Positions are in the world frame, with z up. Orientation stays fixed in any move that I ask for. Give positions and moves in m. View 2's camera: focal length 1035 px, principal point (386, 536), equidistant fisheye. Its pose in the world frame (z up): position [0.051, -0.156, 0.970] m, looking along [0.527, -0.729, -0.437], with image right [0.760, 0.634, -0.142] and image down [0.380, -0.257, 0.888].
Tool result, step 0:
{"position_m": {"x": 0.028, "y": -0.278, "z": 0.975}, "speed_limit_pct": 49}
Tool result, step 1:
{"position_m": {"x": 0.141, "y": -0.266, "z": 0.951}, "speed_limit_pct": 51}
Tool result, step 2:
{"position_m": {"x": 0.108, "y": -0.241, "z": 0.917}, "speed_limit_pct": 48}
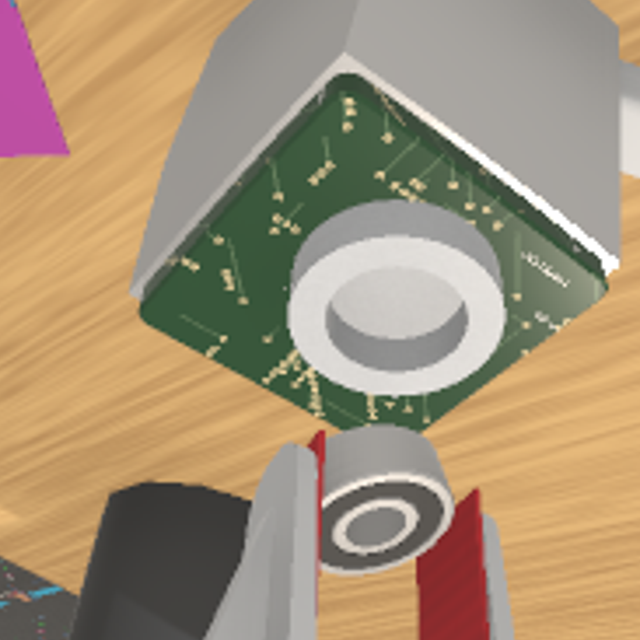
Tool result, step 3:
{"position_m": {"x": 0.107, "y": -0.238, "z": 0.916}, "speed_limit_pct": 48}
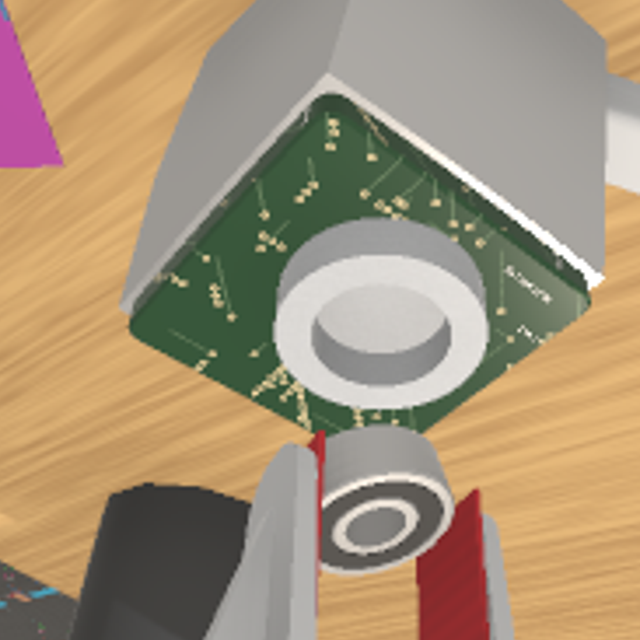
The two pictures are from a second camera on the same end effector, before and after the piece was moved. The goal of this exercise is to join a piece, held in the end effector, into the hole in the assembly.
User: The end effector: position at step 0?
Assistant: {"x": 0.028, "y": -0.278, "z": 0.975}

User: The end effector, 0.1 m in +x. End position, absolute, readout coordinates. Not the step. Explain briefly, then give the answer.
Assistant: Now at {"x": 0.107, "y": -0.238, "z": 0.916}
Move by {"x": 0.100, "y": 0.000, "z": 0.000}
x: 0.107 + 0.100 = 0.207
y: -0.238 + 0.000 = -0.238
z: 0.916 + 0.000 = 0.916
Final answer: {"x": 0.207, "y": -0.238, "z": 0.916}

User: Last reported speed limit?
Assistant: 48%
